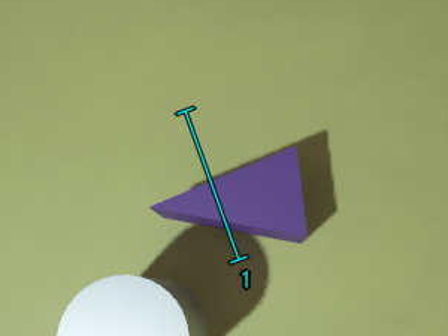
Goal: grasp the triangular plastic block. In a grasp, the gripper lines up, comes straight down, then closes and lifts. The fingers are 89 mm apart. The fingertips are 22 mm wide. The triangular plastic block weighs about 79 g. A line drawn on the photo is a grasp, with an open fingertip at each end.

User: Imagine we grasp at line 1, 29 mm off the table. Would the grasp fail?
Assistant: No
